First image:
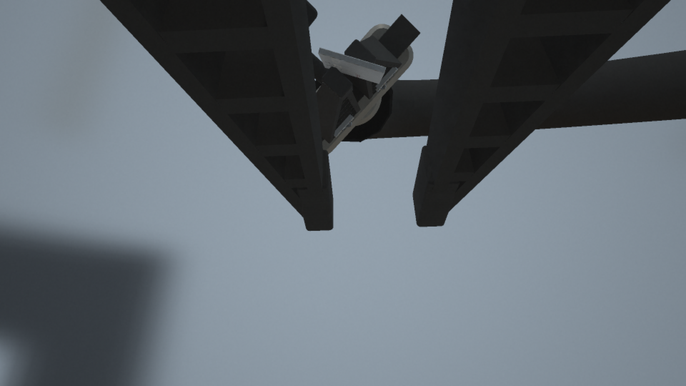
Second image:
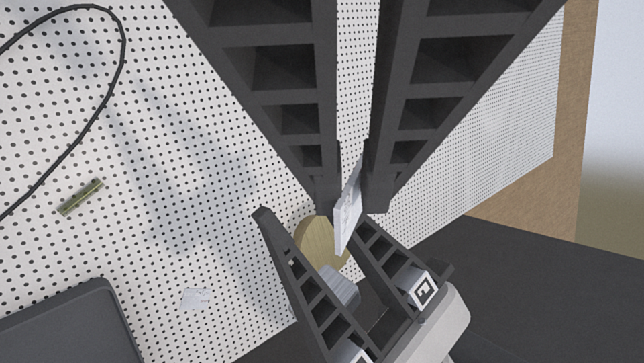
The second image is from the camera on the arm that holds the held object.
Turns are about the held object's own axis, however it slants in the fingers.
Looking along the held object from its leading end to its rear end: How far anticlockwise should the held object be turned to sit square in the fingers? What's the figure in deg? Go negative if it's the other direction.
-26.2

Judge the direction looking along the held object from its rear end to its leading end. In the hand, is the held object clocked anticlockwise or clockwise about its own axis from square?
clockwise

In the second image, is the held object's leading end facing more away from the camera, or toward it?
away

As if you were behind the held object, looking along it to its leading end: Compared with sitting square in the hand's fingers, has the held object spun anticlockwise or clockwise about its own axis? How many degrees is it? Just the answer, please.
26.2 degrees clockwise
